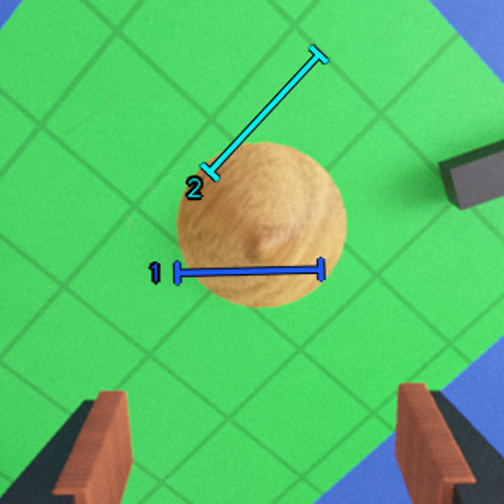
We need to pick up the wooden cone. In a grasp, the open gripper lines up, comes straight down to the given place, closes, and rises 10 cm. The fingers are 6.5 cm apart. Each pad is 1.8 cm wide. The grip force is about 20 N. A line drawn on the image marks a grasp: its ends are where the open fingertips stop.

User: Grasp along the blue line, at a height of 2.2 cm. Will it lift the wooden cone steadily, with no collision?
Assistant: No.
